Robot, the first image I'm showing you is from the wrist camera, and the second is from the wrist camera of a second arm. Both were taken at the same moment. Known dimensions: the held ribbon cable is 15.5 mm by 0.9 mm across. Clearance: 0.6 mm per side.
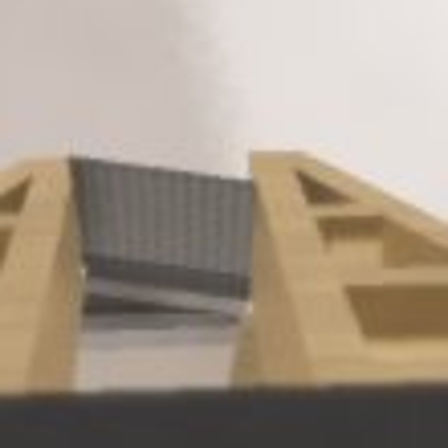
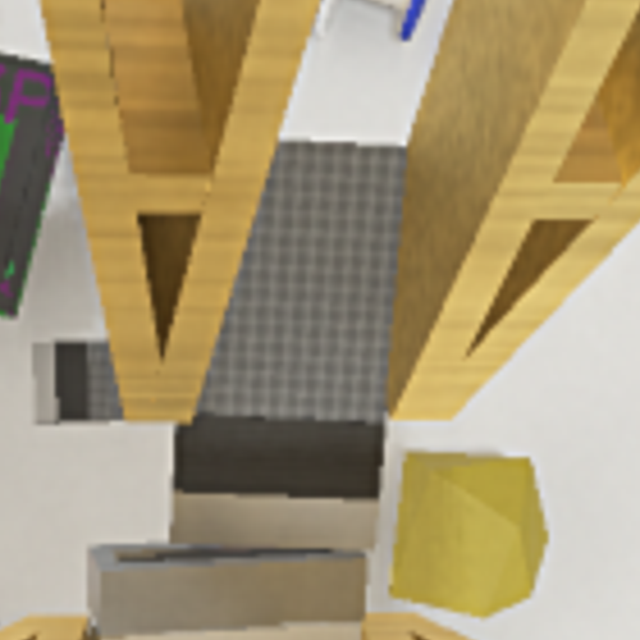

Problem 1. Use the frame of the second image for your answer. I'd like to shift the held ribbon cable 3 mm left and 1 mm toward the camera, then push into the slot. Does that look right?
No. Twist the held ribbon cable 10.5° counterclockwise, as seen from its tail end. Then make that move, and push it straight in.
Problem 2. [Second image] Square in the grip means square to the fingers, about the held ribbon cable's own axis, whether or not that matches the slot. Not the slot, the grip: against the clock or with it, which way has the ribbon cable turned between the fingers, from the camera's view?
with
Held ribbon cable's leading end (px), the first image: [167, 299]
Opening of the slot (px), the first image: [131, 301]
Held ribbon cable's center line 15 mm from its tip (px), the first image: [165, 241]
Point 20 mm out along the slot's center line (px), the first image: [118, 218]
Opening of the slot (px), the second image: [227, 551]
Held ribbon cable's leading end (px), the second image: [272, 545]
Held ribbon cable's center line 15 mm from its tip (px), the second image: [285, 350]
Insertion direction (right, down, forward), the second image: [-0.03, 0.93, 0.37]
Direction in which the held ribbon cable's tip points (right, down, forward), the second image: [-0.06, 0.92, 0.38]
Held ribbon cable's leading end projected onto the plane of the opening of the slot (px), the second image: [272, 549]
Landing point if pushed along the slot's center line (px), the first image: [167, 301]
